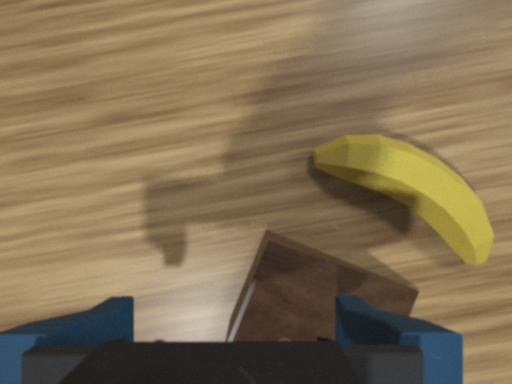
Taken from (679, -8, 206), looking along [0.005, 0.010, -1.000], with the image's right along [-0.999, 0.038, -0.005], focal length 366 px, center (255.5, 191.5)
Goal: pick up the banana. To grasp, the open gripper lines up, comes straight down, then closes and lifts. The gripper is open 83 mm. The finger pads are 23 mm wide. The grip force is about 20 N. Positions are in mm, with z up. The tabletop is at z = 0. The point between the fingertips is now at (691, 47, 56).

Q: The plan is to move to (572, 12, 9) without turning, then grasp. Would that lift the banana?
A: Yes
